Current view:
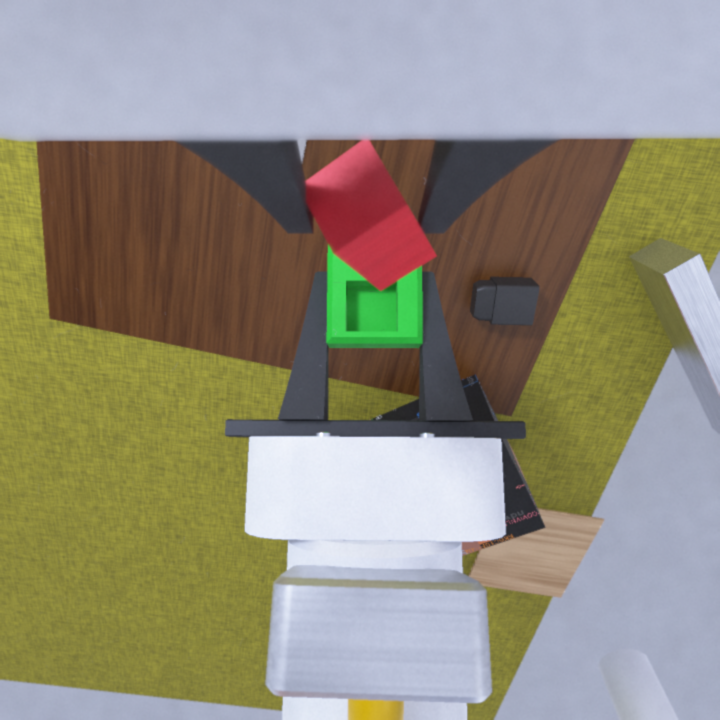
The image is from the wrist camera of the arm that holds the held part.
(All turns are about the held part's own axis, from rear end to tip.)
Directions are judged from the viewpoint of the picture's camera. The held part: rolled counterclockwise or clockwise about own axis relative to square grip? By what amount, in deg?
Counterclockwise, 28 degrees

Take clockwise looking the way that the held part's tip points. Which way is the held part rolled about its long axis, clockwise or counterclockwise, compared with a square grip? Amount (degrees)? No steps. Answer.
Counterclockwise, 28 degrees

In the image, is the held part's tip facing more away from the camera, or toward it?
Away

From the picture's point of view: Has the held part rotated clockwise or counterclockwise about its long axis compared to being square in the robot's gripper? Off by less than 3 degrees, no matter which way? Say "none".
Counterclockwise
